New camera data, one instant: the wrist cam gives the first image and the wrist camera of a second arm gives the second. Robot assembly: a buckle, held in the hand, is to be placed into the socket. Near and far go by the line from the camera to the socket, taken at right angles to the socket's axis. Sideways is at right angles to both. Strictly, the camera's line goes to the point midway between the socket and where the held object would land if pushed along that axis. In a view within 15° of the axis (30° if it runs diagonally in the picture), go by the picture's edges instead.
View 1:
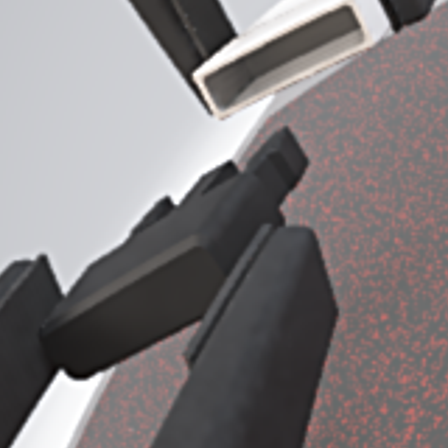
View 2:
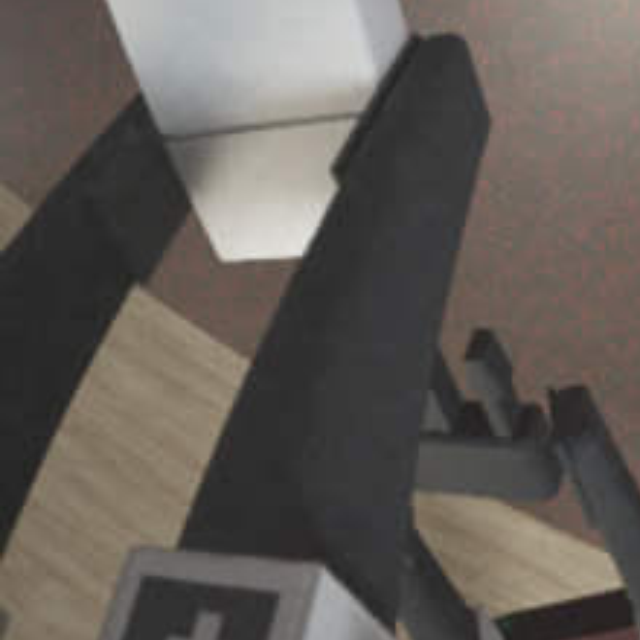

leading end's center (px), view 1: [229, 182]
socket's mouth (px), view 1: [280, 59]
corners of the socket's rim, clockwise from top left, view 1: [200, 78], [349, 1], [368, 41], [219, 114]
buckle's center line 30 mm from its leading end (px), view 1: [143, 298]
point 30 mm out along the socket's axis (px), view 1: [212, 128]
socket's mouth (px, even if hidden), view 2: [335, 231]
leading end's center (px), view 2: [406, 341]
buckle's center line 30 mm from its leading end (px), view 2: [464, 462]
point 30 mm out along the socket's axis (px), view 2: [413, 392]
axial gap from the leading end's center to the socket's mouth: 28.1 mm
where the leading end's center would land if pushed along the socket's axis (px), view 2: [339, 192]
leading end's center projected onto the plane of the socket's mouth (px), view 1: [288, 111]
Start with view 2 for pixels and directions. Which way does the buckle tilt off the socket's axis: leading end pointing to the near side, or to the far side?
near side
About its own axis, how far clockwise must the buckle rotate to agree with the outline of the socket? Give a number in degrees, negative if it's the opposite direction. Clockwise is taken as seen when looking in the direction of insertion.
3
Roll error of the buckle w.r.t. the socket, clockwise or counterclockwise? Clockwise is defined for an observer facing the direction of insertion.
counterclockwise
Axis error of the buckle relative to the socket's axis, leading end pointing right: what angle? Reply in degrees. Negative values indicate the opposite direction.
1
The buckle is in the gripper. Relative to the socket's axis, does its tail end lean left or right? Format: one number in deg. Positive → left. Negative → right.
1
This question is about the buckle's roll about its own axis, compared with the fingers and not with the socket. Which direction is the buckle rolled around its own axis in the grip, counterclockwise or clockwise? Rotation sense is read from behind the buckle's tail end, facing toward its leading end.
counterclockwise
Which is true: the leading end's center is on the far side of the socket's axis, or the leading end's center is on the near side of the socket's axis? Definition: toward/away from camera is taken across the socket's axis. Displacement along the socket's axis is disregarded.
far side
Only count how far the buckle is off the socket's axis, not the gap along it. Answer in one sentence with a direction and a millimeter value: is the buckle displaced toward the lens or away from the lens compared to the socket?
It is displaced 9.2 mm away from the lens.
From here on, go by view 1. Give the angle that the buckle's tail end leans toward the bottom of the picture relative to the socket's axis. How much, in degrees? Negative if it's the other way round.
1
